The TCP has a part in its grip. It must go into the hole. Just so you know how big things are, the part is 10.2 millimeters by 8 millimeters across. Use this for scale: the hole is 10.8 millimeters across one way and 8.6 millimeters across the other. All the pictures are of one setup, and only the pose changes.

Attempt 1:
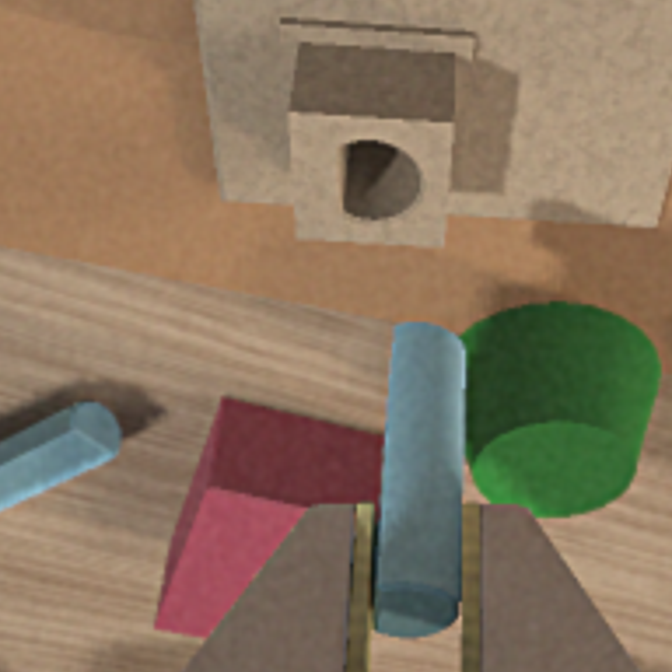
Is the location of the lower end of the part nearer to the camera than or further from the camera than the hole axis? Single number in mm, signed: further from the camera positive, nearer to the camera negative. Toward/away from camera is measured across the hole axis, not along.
10

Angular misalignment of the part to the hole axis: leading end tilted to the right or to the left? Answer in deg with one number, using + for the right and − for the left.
1
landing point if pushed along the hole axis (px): (421, 257)
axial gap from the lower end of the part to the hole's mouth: 15 mm

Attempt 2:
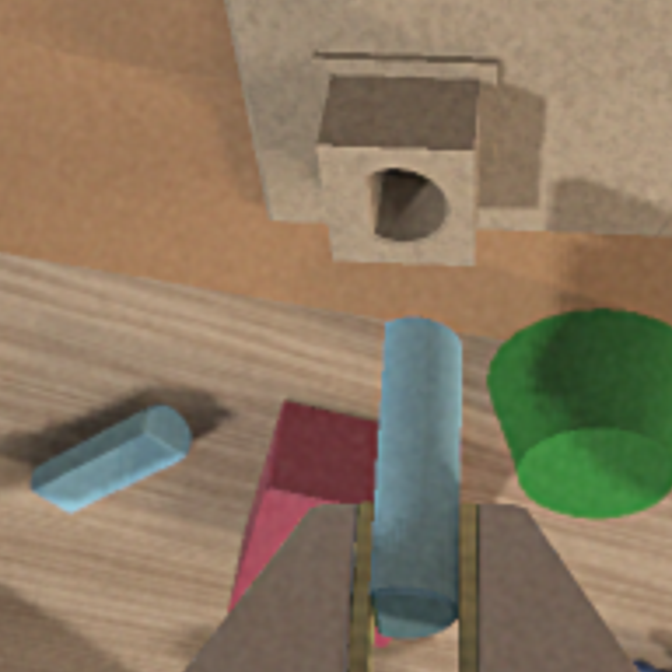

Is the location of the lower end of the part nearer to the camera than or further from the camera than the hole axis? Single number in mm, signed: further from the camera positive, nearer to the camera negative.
4

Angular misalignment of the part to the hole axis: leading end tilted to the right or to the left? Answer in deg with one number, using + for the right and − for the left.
-3
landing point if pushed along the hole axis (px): (426, 237)
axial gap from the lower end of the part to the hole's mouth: 17 mm

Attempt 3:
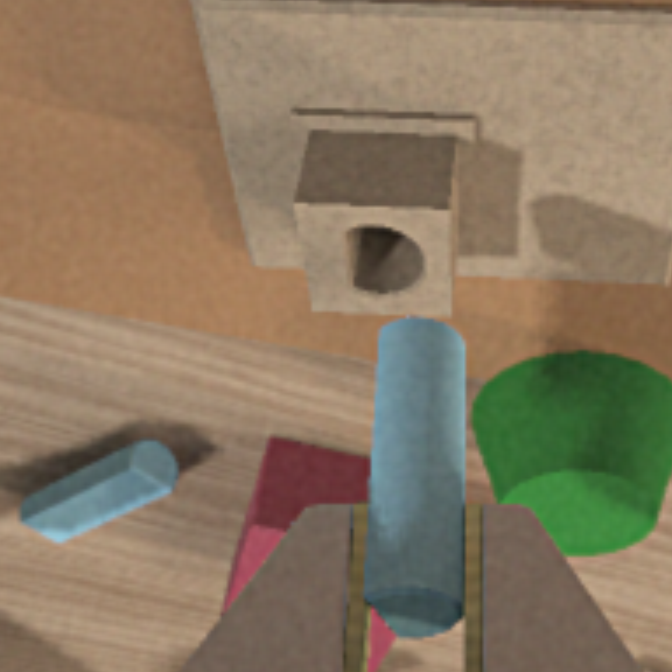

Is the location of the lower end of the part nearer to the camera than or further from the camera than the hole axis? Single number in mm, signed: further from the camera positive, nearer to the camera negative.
-1

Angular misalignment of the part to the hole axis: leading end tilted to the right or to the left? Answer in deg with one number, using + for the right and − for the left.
-4
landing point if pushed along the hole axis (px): (427, 263)
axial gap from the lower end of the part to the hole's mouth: 12 mm

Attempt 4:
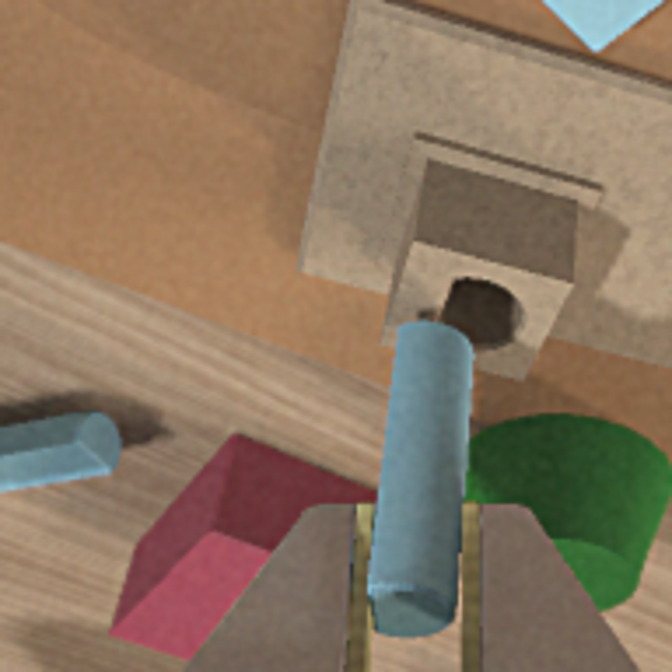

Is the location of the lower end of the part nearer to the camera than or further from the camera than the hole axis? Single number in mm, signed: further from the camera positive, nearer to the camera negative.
3

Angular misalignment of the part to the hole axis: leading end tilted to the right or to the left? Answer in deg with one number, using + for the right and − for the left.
-2
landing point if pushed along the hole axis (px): (430, 331)
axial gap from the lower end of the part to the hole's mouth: 3 mm

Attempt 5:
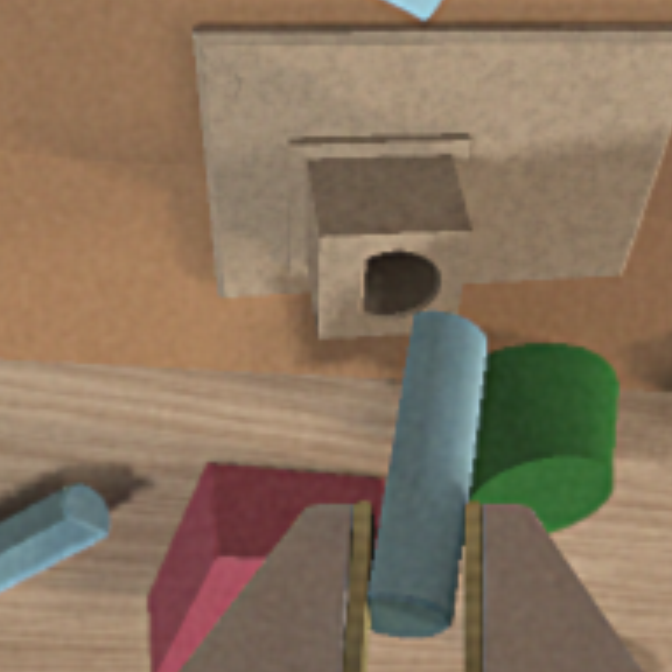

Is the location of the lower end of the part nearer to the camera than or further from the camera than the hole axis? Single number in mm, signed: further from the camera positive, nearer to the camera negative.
-4

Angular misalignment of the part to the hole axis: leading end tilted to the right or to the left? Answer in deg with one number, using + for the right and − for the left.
17
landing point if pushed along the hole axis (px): (420, 253)
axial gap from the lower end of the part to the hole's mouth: 12 mm

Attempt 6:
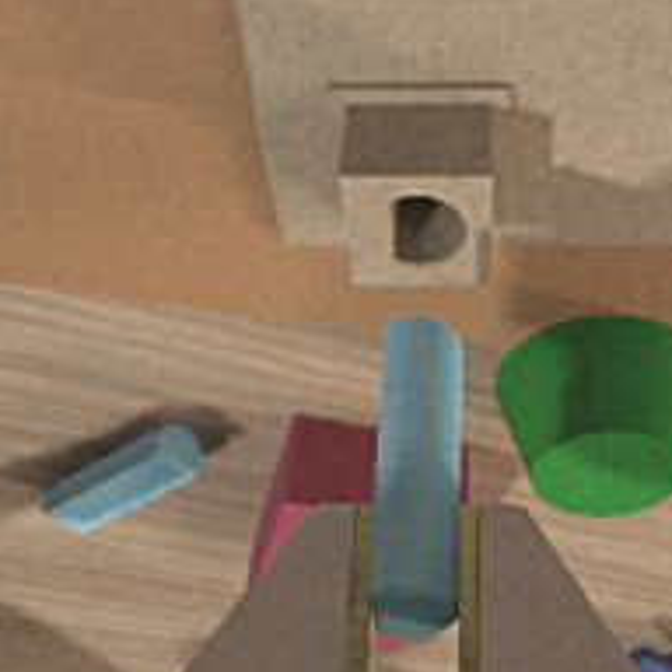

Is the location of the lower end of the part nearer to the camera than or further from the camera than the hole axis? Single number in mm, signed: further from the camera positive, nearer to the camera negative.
0

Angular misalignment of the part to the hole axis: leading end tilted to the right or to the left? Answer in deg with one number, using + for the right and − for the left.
0
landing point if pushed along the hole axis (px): (419, 233)
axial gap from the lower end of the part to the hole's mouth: 17 mm

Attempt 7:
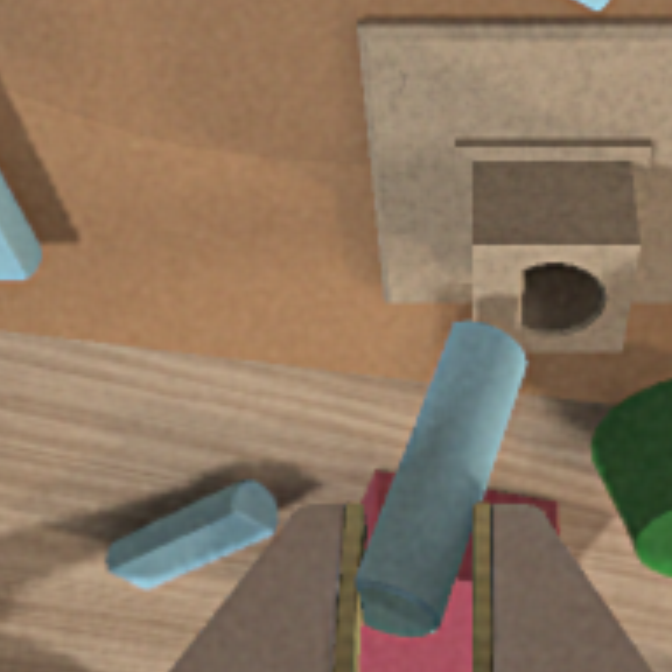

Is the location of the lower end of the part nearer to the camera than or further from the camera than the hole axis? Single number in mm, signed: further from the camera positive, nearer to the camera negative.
2

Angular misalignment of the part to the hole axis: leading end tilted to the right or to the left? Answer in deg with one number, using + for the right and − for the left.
16
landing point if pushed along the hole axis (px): (481, 319)
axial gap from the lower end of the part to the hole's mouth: 4 mm
